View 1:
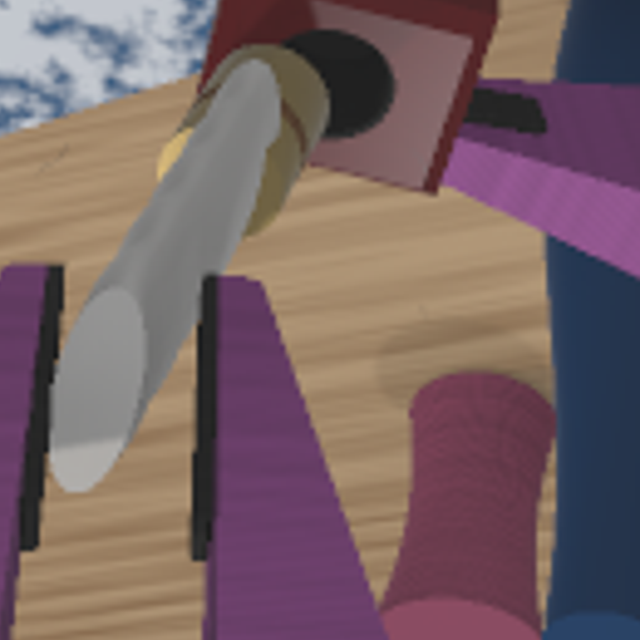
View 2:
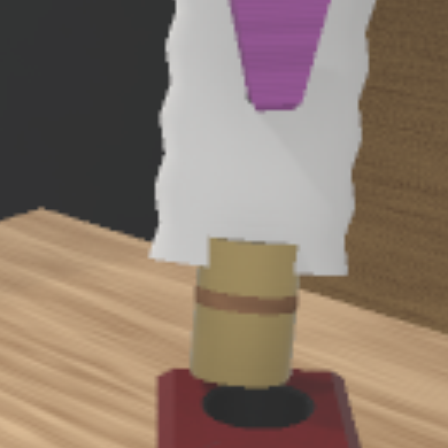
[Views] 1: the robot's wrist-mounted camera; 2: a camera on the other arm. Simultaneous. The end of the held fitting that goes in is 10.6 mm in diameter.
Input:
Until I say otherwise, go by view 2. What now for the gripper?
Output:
Swing the held fitting's rear end 3° to the left and 12° nearer to the camera, pivoting on its leading end. Shift the held fitting 2.1 mm to the right and 4.4 mm nearer to the camera. Then push it straight in.
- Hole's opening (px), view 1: x=328, y=85
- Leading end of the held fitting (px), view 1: x=271, y=96
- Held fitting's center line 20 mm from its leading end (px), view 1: x=200, y=216
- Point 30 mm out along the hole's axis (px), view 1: x=294, y=315
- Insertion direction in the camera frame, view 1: [0.10, -0.56, 0.82]
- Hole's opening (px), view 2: x=258, y=404
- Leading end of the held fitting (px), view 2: x=239, y=375
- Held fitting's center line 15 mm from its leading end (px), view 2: x=252, y=234
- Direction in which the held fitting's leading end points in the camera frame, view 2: [-0.11, 0.98, 0.19]
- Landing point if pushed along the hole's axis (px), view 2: x=239, y=386
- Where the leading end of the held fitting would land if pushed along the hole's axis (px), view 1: x=273, y=88
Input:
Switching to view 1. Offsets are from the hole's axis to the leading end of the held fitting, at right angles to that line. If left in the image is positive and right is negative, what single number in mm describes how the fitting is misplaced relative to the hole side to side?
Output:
+4.6 mm
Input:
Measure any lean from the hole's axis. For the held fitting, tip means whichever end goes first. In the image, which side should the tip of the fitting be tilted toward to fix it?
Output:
Left
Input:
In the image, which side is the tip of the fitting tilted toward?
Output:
Right
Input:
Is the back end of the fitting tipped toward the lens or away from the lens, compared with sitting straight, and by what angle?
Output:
Toward the lens, 5°
